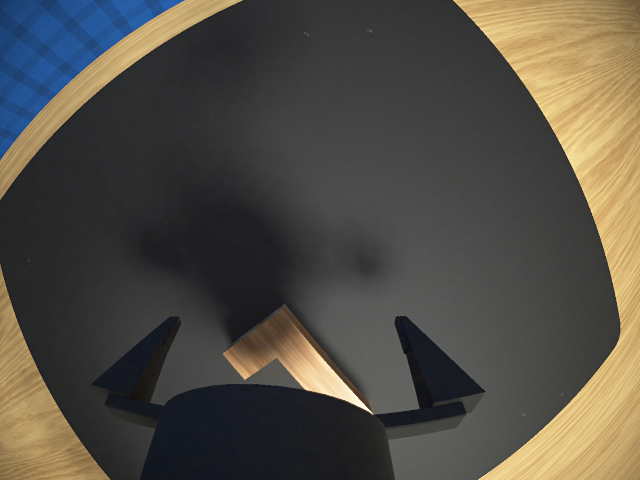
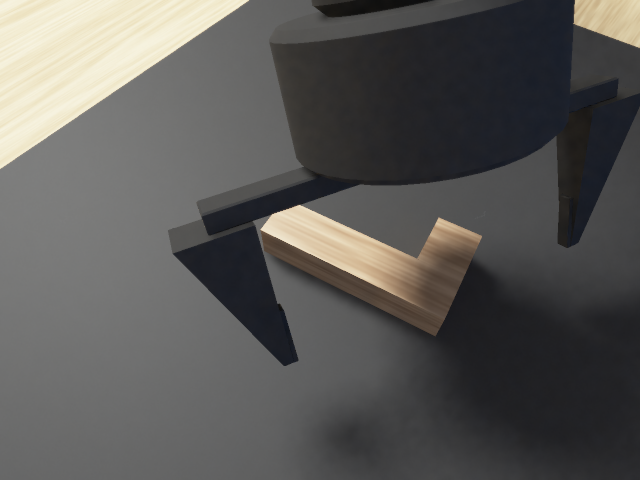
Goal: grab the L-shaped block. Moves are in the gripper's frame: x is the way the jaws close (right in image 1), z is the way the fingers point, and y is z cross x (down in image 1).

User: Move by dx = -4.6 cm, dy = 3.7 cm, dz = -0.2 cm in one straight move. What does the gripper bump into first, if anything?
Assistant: The L-shaped block

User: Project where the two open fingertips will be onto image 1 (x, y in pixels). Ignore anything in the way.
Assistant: (131, 362) and (295, 376)

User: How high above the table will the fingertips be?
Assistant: 0.7 cm

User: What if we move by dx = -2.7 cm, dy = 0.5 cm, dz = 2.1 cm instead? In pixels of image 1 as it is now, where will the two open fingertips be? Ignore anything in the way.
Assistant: (153, 298) and (331, 301)

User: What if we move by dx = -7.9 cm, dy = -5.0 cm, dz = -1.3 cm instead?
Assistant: (18, 240) and (181, 235)

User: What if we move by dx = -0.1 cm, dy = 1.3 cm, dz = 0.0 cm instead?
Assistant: (186, 338) and (389, 338)

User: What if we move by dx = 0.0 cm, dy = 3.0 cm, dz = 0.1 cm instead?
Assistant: (197, 359) and (385, 360)
